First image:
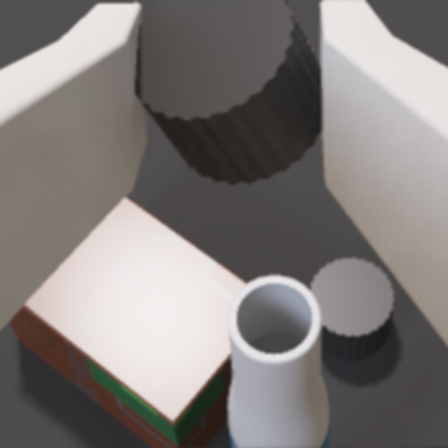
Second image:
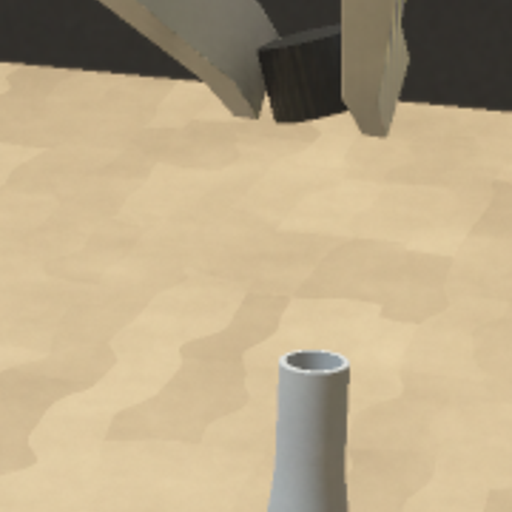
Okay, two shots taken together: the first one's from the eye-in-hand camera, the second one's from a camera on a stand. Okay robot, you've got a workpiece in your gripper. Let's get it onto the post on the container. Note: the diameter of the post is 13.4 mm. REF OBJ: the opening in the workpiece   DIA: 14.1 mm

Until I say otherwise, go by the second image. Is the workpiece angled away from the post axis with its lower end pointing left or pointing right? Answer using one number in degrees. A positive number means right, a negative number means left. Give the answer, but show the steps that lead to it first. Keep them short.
Lower end at (325, 110)
10 mm back along its center line: (312, 58)
If it were straight, that would be at (327, 58)
The difference has a component of 14.9 px left
At about 5.42 px/mm, that's 14.9 / 5.42 = 2.7 mm
Its back end leans asin(2.7 / 10) = 16° that way, so its lower end points right
Answer: +16
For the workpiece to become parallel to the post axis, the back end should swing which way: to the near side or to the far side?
Near side
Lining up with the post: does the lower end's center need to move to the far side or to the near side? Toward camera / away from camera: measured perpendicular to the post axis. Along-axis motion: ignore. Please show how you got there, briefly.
The second image: lower end at (325, 110), post at (314, 360)
The first image: lower end at (251, 111), post at (274, 318)
Let g be the gap along the axis, d the offset away from the second image's camera, and s the offset to the right in the second image
s ≈ 0.0 mm
In the second image it looks 46.6 mm out along the axis: 0.94 g + 0.33 d = 46.6
In the first image it looks 23.6 mm out along the axis: 0.41 g + 0.87 d + 0.28 s = 23.6
Solving: g = 48.0 mm, d = 4.5 mm
Answer: Near side
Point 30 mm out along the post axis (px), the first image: (269, 217)
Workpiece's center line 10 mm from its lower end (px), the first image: (221, 64)
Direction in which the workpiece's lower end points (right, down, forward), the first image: [0.32, 0.57, 0.76]
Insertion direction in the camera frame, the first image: [0.02, 0.59, 0.81]
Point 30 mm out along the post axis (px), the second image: (321, 209)
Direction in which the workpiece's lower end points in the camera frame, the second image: [0.22, 0.95, 0.21]
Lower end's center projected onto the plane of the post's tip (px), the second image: (314, 352)
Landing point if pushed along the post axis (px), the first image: (262, 290)
